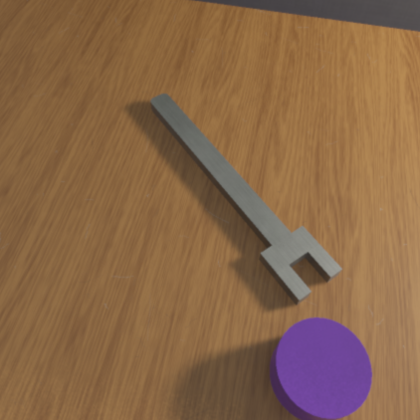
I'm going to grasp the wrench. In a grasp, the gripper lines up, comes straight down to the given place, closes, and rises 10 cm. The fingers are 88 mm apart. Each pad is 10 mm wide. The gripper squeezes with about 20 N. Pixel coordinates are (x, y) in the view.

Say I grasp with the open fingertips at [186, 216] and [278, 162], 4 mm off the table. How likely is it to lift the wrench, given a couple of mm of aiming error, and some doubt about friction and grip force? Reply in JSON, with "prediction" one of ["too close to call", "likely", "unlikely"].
{"prediction": "likely"}
